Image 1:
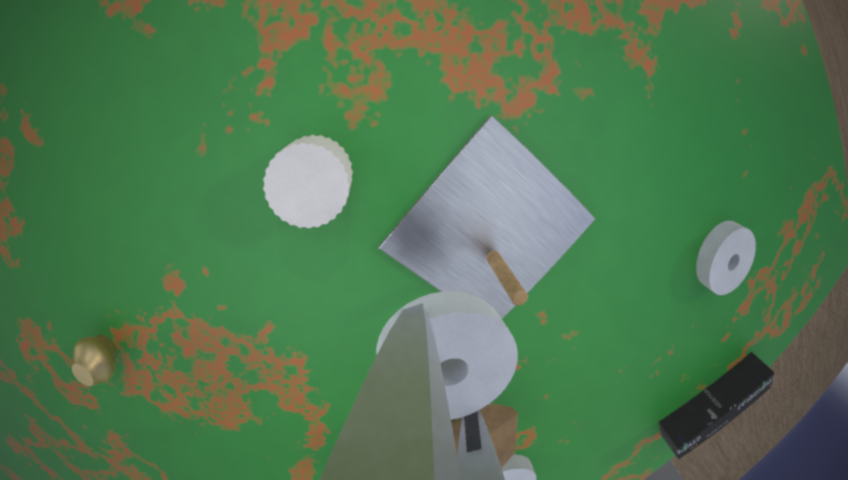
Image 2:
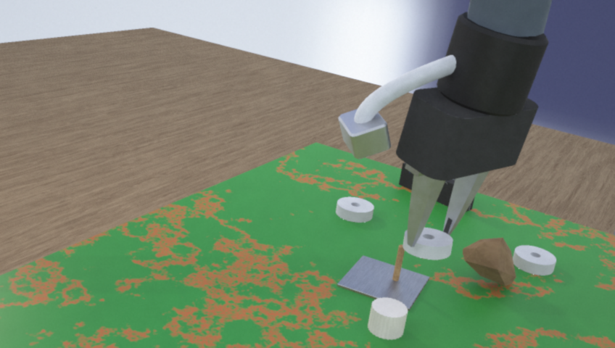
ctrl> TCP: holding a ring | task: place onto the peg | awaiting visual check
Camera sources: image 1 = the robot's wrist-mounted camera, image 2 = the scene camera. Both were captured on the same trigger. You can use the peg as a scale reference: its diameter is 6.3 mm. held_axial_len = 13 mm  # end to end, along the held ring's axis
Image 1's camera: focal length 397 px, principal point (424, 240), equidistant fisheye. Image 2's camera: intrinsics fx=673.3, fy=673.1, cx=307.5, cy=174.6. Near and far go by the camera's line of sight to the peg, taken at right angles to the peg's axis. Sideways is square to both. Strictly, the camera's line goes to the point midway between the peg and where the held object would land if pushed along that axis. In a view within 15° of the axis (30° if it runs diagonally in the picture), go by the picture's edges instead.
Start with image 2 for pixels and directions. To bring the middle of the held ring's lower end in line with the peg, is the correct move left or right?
Left
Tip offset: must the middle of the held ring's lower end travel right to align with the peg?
No
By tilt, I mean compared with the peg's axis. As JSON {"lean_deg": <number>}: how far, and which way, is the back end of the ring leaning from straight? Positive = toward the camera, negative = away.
{"lean_deg": -3}
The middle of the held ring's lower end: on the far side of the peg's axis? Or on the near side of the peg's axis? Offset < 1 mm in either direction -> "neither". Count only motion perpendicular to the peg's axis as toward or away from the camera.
Near side
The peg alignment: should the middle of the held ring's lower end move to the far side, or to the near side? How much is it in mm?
22.4 mm to the far side
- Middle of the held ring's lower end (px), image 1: (442, 348)
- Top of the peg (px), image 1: (520, 299)
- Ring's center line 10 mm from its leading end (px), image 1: (449, 366)
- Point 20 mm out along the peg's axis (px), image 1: (540, 330)
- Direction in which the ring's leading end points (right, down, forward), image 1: [-0.18, -0.36, 0.92]
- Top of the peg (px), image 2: (402, 245)
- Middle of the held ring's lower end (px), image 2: (426, 249)
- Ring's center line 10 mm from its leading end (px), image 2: (428, 239)
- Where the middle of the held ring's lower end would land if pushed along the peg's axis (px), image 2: (424, 261)
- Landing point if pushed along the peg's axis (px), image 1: (436, 327)
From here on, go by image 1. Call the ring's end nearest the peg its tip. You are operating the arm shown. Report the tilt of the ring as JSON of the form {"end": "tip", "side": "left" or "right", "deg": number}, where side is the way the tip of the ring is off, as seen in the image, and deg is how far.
{"end": "tip", "side": "left", "deg": 4}
